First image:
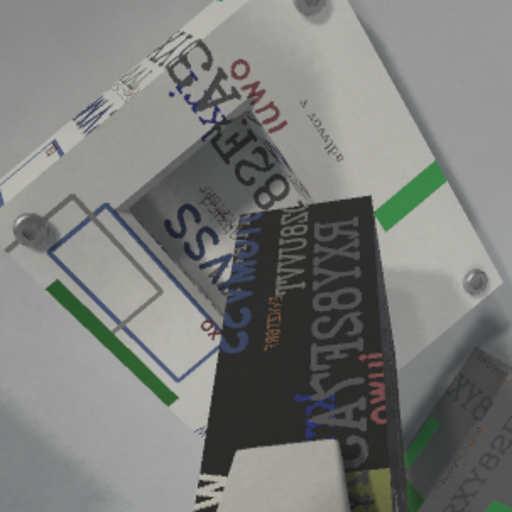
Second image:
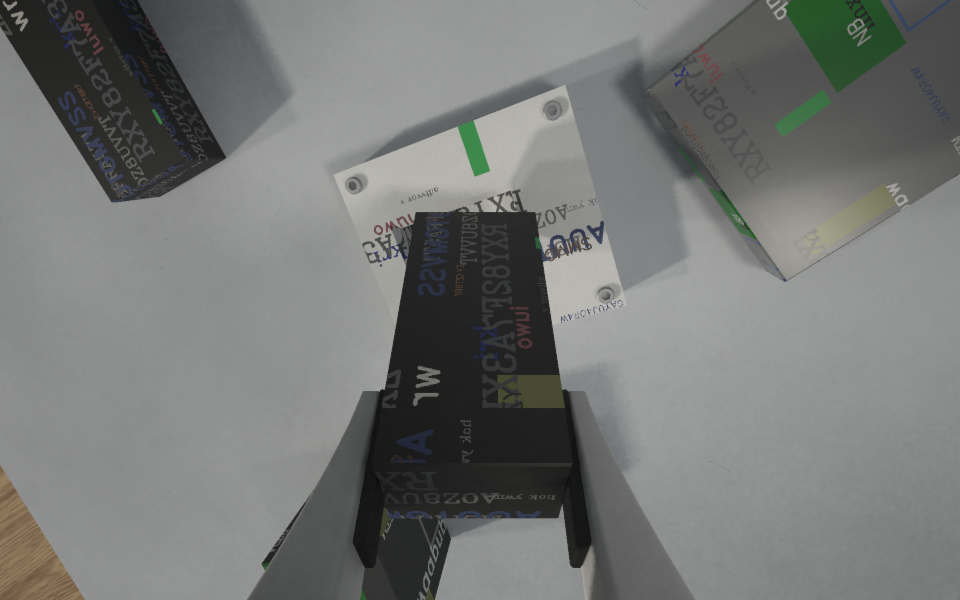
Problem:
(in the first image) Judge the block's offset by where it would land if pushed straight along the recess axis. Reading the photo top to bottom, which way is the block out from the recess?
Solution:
Toward the bottom
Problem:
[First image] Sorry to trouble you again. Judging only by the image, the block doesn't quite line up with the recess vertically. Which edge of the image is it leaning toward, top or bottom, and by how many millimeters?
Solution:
Bottom, 4 mm
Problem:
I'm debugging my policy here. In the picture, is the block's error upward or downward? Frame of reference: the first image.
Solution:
Downward
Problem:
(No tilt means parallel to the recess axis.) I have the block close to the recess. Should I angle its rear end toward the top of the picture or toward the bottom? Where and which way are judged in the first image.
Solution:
Top
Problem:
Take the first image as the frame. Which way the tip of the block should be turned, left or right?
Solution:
It should be turned to the left.
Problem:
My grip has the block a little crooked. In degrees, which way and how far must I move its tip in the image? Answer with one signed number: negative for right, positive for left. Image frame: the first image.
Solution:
23°
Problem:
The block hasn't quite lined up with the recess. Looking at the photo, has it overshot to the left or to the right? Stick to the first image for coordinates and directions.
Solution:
It has overshot to the right.
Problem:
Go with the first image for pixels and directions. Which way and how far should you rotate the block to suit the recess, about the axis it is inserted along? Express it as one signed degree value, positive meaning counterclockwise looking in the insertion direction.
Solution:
+21°
